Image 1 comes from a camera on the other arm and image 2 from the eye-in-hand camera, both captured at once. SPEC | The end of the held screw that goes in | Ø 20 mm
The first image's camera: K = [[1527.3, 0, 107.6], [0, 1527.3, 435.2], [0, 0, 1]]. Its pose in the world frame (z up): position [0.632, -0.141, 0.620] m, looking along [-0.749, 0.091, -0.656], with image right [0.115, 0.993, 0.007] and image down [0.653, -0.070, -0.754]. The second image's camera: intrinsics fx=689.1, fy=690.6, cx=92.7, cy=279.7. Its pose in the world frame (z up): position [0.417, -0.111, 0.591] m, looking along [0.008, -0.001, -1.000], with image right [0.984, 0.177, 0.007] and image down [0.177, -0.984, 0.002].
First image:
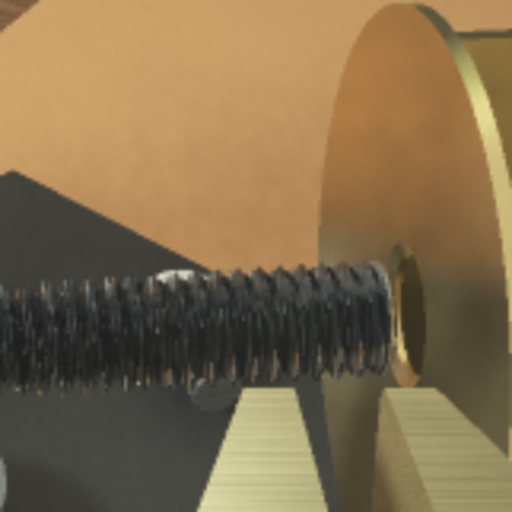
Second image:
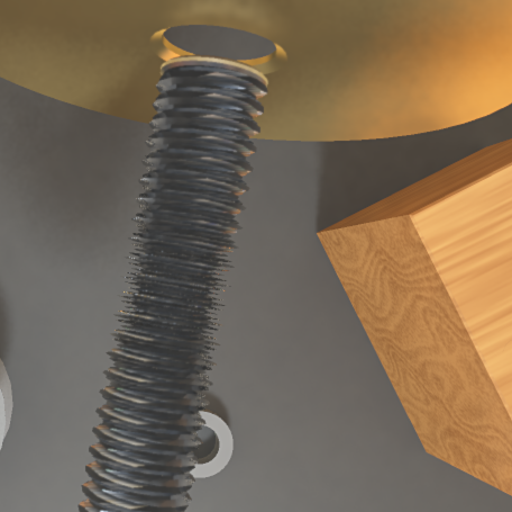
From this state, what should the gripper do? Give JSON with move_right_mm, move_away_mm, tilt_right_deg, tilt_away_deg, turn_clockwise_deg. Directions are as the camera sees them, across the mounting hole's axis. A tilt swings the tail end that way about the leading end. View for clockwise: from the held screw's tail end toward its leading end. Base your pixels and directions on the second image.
{"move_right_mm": -0.1, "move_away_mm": 0.1, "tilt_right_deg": 0, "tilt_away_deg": 0, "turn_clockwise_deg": 0}
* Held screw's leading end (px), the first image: (381, 318)
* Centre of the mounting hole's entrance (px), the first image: (403, 316)
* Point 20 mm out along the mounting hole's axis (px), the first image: (286, 324)
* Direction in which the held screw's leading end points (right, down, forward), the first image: [0.99, -0.07, 0.09]
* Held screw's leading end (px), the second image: (214, 73)
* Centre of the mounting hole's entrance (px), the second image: (217, 52)
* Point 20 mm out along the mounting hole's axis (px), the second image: (197, 162)
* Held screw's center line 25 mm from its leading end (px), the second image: (188, 210)
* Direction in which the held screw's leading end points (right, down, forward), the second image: [0.18, -0.98, 0.00]
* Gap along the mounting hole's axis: 3.7 mm
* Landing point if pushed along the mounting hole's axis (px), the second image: (217, 52)
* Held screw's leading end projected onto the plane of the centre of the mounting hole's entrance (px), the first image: (403, 316)
